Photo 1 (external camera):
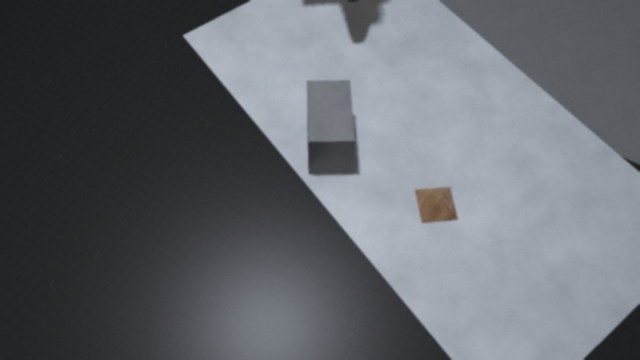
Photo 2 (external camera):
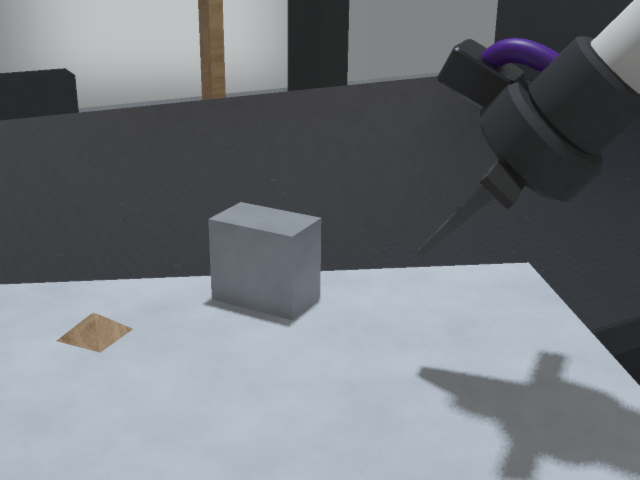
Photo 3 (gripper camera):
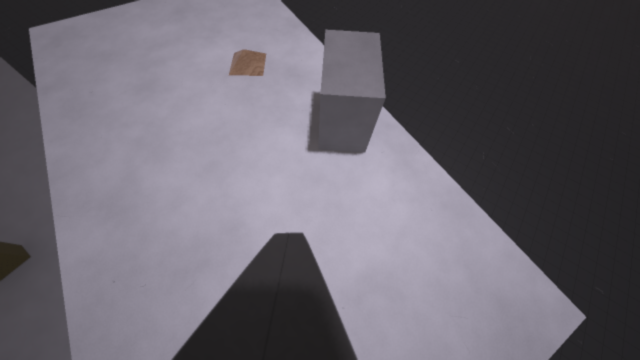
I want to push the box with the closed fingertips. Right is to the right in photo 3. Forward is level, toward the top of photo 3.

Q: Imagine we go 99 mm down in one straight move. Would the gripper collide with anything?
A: Yes
